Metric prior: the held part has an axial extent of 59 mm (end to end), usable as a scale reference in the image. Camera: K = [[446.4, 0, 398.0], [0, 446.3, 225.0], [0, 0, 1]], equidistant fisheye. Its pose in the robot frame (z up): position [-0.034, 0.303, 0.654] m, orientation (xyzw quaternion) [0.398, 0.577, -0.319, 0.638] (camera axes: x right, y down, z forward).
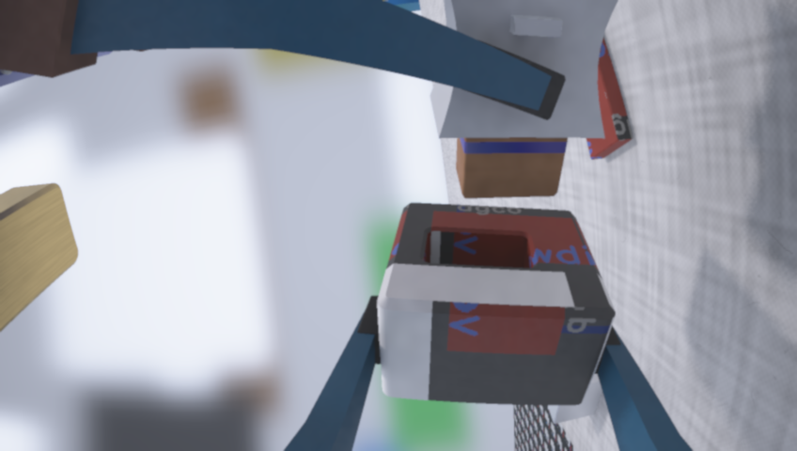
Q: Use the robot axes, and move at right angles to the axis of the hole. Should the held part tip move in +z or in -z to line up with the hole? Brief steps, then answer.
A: Move right ≈ -5.8 mm, along [0.11, 0.28, -0.95]
Move away from the camera ≈ -7.7 mm, along [0.03, -0.96, -0.27]
z: -5.8 × -0.95 + -7.7 × -0.27 = 7.6 mm
Answer: +z

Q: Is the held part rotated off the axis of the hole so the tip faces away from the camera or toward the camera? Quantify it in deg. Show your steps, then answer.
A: Tip at (505, 183)
30 mm back along its center line: (516, 79)
If it were straight, that would be at (513, 74)
The difference has a component of 3.1 px toward the camera
At about 0.65 px/mm, that's 3.1 / 0.65 = 4.8 mm
Its tail end leans asin(4.8 / 30) = 9° that way, so its tip points away from the camera
Answer: Away, 9 degrees

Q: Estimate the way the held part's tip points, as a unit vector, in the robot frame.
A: [0.98, -0.16, 0.09]

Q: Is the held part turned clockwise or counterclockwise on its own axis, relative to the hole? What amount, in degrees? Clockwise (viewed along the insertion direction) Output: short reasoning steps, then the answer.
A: Across its tip, its midline runs from (460, 184) to (547, 182)
Matched to the hole, that would run from (460, 181) to (549, 186)
So it's rolled about 8° counterclockwise
Answer: Counterclockwise, 8 degrees

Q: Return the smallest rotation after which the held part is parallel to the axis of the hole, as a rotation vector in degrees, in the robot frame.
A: [-1, -1, 9]

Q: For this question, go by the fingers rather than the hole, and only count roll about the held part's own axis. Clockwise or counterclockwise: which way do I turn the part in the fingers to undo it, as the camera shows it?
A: counterclockwise

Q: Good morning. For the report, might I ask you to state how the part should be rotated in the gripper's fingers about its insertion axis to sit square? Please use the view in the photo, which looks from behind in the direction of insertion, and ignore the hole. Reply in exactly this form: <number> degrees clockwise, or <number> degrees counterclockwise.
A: 8 degrees counterclockwise

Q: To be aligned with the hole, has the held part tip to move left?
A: Yes

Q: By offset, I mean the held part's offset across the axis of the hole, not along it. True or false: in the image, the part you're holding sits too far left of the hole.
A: False

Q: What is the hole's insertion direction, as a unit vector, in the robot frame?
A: [0.99, 0.00, 0.12]

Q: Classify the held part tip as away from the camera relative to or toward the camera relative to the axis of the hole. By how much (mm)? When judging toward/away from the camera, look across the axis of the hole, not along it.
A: Away, 7.7 mm

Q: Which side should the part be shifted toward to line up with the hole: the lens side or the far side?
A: the lens side

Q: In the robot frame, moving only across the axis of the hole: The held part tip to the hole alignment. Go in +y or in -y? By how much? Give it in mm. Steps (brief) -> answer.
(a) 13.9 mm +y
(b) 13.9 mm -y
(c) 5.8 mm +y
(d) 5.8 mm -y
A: Move right ≈ -5.8 mm, along [0.11, 0.28, -0.95]
Move away from the camera ≈ -7.7 mm, along [0.03, -0.96, -0.27]
y: -5.8 × 0.28 + -7.7 × -0.96 = 5.8 mm
Answer: c
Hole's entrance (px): (478, 246)
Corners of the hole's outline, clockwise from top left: (428, 227), (527, 232), (535, 266), (422, 260)
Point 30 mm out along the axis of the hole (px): (486, 141)
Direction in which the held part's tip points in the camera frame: [0.03, 0.79, 0.62]

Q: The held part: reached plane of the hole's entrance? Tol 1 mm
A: No
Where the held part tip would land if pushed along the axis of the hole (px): (500, 234)
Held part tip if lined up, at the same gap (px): (483, 192)
